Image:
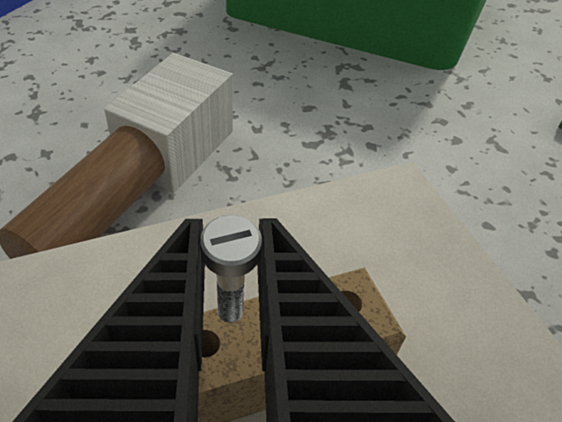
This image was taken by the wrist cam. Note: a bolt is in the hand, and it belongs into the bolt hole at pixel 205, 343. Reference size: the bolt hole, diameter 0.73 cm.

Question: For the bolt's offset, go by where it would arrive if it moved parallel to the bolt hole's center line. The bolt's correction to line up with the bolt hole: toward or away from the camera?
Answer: Toward
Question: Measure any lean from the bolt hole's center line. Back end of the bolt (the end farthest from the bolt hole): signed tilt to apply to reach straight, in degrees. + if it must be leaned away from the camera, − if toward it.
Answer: 4°
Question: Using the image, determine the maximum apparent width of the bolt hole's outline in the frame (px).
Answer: 30 px
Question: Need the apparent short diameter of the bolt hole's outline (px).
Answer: 27 px
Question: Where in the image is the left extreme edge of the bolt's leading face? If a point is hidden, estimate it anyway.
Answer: (217, 312)
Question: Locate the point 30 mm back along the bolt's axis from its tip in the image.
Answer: (231, 238)
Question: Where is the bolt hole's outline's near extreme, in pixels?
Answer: (205, 357)
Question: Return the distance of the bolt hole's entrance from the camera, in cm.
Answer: 13.1 cm
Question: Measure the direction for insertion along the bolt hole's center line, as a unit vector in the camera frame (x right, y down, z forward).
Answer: [0.03, 0.65, 0.76]
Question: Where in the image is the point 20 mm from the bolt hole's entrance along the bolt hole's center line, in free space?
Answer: (201, 298)
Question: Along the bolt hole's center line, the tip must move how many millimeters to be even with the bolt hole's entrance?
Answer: 9.7 mm
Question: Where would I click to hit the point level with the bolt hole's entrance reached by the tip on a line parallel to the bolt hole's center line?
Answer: (230, 332)
